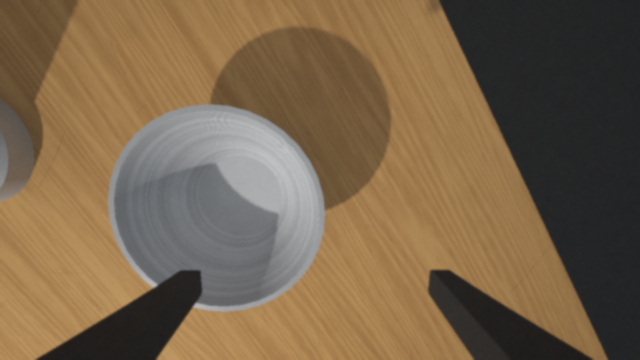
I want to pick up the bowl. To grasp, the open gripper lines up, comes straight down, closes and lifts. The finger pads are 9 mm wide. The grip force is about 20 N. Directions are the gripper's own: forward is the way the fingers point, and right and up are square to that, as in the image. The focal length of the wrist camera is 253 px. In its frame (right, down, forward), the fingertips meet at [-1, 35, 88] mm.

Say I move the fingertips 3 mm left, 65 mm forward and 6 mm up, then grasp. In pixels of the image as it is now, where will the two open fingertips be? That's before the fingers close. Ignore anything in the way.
[244, 209] and [376, 209]

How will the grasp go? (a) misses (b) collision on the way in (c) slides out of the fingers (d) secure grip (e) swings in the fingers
a

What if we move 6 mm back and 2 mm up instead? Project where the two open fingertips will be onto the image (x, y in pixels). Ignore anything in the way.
[192, 285] and [437, 284]

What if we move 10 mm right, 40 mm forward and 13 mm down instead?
[257, 260] and [412, 260]
